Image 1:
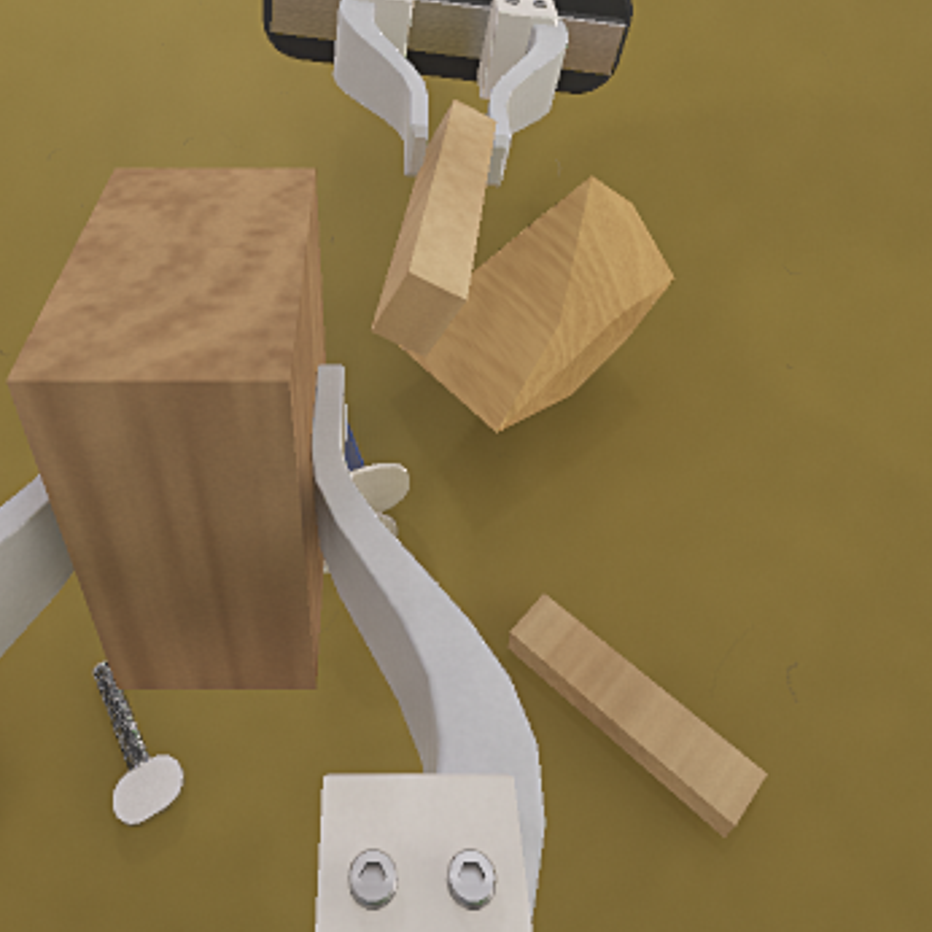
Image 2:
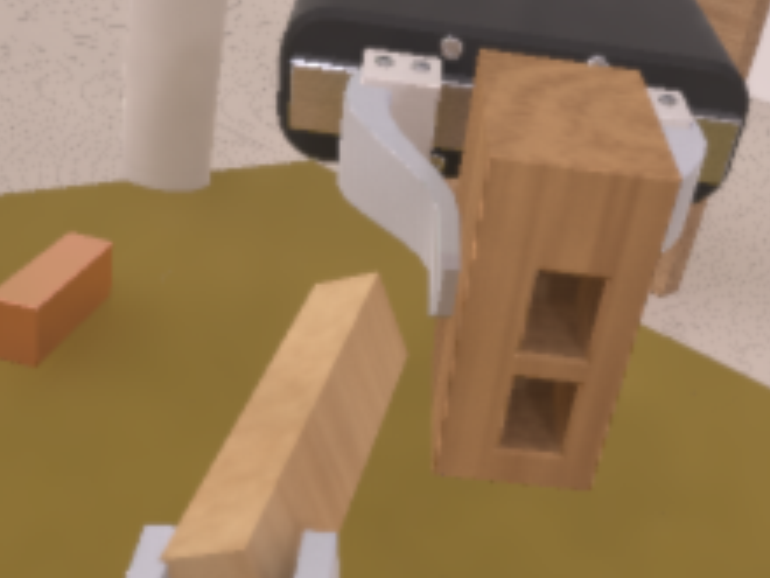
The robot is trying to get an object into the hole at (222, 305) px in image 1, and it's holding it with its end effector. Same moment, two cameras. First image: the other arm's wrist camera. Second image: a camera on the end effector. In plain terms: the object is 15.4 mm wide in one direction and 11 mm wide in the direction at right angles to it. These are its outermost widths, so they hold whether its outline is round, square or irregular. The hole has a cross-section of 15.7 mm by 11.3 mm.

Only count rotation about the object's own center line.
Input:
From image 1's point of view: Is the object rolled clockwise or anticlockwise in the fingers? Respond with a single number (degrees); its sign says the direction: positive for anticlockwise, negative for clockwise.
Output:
-18
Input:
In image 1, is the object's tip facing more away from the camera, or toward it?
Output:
toward
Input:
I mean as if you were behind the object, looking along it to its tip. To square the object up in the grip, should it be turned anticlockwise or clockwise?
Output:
clockwise
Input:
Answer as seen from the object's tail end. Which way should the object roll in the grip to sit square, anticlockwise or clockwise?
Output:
clockwise
